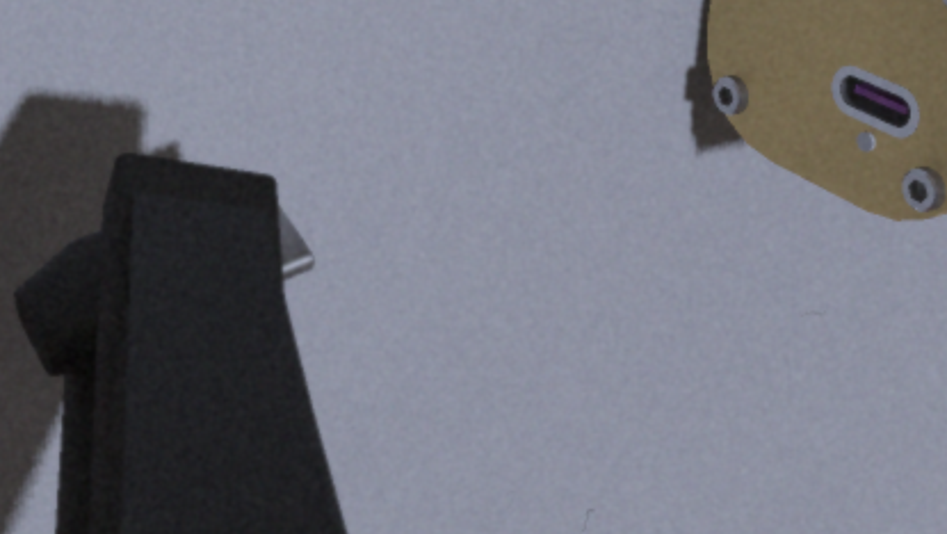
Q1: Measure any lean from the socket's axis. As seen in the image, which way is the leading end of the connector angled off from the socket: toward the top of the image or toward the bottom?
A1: top
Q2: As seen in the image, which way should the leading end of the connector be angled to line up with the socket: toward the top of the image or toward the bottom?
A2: bottom
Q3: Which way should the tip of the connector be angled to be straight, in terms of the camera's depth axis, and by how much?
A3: Away from the camera, 6°
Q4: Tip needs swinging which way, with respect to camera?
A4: Away from the camera.
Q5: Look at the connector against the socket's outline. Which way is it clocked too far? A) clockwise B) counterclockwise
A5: A
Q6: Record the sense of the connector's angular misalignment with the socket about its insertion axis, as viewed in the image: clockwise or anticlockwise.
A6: clockwise
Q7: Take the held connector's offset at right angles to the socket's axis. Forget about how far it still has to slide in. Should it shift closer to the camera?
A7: Yes
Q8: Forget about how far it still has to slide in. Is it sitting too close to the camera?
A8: No
